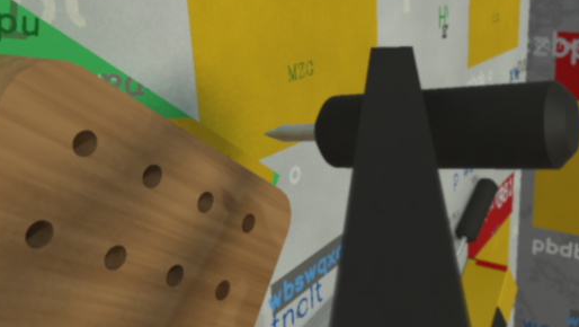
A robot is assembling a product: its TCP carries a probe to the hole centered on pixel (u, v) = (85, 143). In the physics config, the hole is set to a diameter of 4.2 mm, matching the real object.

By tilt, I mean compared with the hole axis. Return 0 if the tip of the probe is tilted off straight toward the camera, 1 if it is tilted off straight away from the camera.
1
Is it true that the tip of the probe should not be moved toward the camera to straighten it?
No
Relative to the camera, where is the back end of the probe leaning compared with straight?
Toward the camera
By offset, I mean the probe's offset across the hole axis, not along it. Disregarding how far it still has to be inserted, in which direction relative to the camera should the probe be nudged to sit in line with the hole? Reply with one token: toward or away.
toward
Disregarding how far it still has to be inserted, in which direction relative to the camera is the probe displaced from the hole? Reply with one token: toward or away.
away
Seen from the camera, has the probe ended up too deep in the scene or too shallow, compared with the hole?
Too deep
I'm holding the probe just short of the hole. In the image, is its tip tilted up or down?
Down
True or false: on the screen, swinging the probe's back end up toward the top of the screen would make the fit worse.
True
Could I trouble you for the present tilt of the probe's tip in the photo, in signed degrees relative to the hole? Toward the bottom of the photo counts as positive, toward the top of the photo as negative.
+7.7°
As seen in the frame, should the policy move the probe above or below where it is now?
Below
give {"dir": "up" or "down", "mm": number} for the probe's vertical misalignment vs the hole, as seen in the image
{"dir": "up", "mm": 6.5}
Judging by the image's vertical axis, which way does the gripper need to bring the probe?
Down
